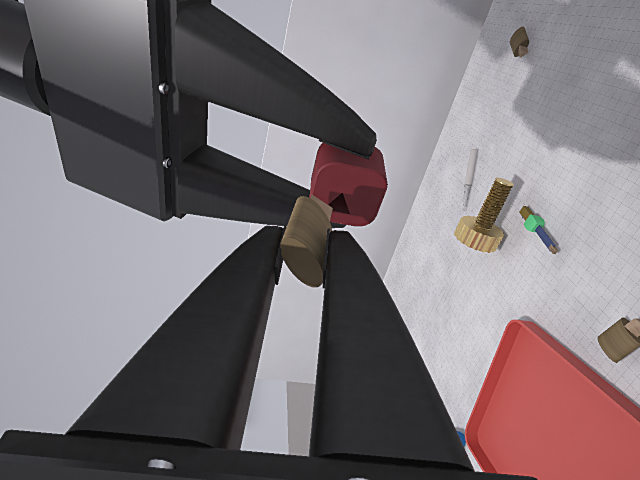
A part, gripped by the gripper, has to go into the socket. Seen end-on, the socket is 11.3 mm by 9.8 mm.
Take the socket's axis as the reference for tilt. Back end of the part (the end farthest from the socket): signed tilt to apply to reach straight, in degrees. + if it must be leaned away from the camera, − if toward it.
2°

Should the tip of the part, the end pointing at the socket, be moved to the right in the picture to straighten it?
No

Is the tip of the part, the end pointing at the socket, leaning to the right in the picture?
Yes

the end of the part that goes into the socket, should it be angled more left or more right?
left

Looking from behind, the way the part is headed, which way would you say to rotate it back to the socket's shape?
Clockwise.

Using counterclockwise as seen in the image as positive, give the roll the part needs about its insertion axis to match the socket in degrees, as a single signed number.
-38

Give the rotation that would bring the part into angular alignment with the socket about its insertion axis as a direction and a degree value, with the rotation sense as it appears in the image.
clockwise 38 deg

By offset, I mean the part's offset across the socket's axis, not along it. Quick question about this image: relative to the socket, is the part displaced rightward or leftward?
It's displaced leftward.

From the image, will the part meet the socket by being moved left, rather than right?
No

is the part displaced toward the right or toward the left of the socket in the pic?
toward the left

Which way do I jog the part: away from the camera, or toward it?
away

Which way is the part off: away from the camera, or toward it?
toward

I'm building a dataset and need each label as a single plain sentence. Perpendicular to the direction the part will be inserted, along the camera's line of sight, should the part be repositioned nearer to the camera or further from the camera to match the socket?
It should be repositioned further from the camera.
